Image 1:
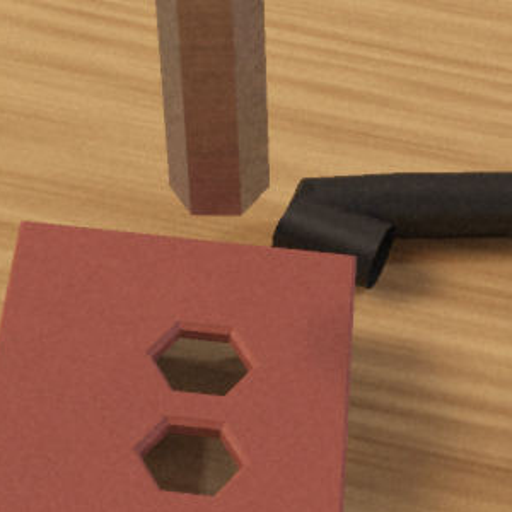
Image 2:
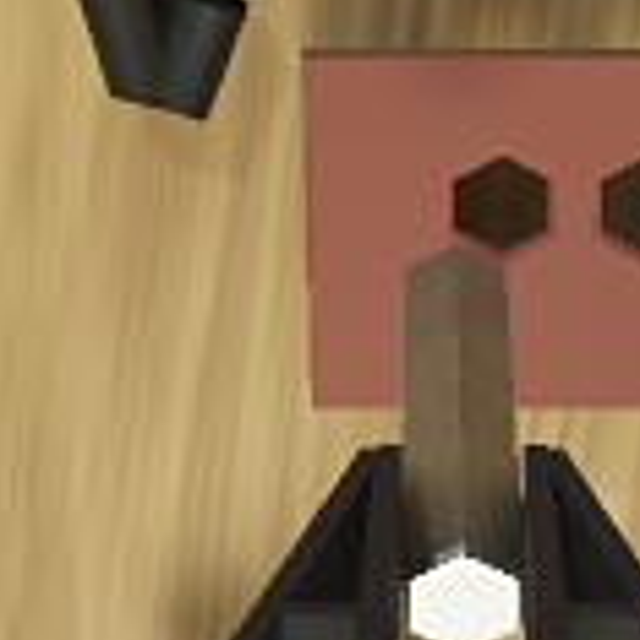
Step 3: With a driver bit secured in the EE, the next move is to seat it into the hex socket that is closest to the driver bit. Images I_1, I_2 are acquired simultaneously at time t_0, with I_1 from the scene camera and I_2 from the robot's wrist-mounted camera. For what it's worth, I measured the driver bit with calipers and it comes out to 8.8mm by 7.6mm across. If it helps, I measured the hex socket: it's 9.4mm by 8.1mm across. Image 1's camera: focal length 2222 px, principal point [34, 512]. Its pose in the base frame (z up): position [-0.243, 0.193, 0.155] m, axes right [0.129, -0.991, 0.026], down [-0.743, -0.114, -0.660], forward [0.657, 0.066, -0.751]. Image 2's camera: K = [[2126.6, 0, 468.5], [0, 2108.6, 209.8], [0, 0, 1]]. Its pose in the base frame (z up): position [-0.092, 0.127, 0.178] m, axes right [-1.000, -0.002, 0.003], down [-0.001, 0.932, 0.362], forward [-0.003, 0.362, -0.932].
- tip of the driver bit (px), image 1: [219, 190]
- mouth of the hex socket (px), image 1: [202, 358]
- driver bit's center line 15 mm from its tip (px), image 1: [212, 52]
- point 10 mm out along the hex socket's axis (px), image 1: [212, 278]
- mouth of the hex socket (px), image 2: [502, 208]
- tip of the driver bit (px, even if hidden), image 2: [455, 288]
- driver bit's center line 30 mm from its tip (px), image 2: [461, 523]
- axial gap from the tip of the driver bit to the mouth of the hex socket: 1.68 cm
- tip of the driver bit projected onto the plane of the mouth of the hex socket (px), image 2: [456, 210]
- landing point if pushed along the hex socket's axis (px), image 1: [203, 328]
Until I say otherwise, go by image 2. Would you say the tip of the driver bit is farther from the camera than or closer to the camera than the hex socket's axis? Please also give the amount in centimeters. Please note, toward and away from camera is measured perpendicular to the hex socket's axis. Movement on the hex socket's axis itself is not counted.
farther, 0.01 cm
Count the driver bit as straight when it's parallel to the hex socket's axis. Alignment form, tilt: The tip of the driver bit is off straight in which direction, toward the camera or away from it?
The tip is off straight by 7.4° toward the camera.
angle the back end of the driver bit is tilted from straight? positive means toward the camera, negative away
-7.4°
